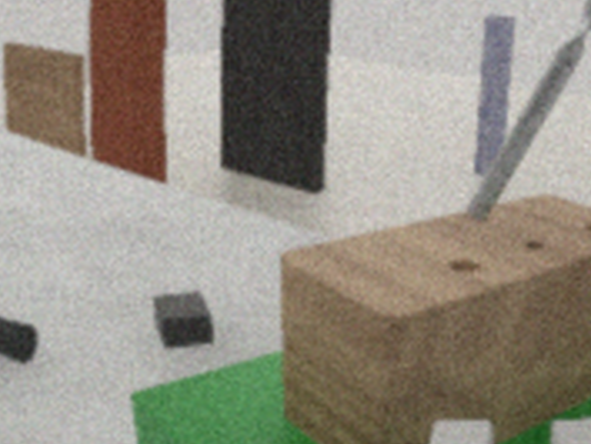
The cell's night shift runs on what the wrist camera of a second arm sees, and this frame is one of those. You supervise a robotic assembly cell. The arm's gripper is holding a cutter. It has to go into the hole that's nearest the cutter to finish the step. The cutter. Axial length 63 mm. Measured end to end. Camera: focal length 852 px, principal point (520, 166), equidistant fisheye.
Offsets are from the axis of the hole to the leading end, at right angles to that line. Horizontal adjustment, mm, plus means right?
-1.0 mm
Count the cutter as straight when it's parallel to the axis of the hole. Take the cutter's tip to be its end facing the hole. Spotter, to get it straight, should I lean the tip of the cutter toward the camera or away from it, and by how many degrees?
Toward the camera, 15°
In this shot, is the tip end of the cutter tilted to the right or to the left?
It's tilted to the left.
